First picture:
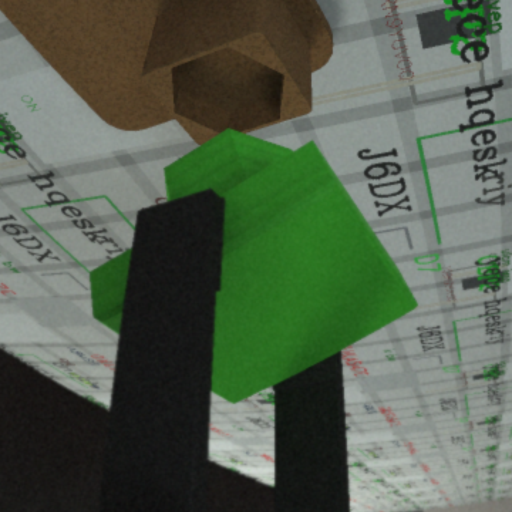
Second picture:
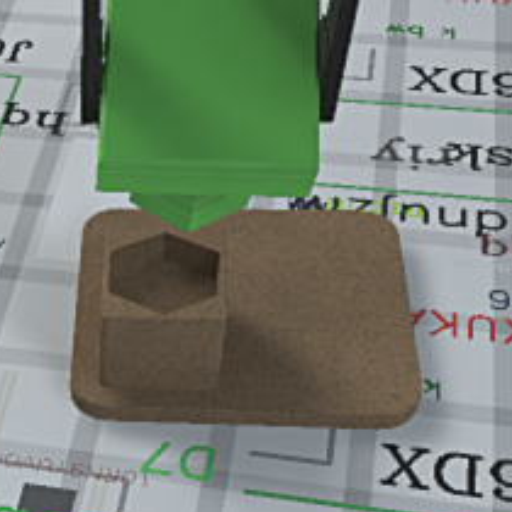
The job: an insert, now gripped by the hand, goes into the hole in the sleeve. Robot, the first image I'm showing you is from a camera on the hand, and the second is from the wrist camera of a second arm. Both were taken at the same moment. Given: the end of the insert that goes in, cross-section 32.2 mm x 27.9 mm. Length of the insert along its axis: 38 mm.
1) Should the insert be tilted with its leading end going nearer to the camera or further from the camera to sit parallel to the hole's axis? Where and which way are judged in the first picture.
Nearer
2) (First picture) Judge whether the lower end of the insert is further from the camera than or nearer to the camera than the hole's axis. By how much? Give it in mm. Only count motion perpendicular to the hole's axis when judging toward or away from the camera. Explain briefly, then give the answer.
The first picture: leading end at [228, 183], hole at [227, 94]
The second picture: leading end at [189, 177], hole at [164, 272]
Let g be the gap along the axis, d the offset away from the first picture's camera, and s the offset to the right in the first picture
s ≈ 2.4 mm
In the first picture it looks 19.5 mm out along the axis: 0.71 g + 0.7 d - 0.01 s = 19.5
In the second picture it looks 3.7 mm across the axis (right is positive): -0.86 d - 0.51 s = 3.7
Solving: g = 33.1 mm, d = -5.7 mm
=> 5.7 mm nearer
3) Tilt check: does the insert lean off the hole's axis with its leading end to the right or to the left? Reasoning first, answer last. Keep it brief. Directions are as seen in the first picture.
Leading end at [228, 183]
30 mm back along its center line: [263, 286]
If it were straight, that would be at [217, 306]
The difference has a component of 42.6 px to the right
At about 5.28 px/mm, that's 42.6 / 5.28 = 8.1 mm
Its tail end leans asin(8.1 / 30) = 16° that way, so its leading end points to the left
=> Left
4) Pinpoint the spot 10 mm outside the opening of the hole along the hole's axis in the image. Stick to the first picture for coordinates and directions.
[224, 122]
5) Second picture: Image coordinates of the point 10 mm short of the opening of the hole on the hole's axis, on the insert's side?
[167, 241]
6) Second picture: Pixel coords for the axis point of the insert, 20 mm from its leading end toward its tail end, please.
[200, 124]
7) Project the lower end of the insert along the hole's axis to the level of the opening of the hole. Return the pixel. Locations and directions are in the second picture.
[177, 285]
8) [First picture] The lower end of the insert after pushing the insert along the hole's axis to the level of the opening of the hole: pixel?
[237, 80]
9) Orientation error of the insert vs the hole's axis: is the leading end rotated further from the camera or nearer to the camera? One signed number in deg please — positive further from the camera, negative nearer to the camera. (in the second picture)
+20
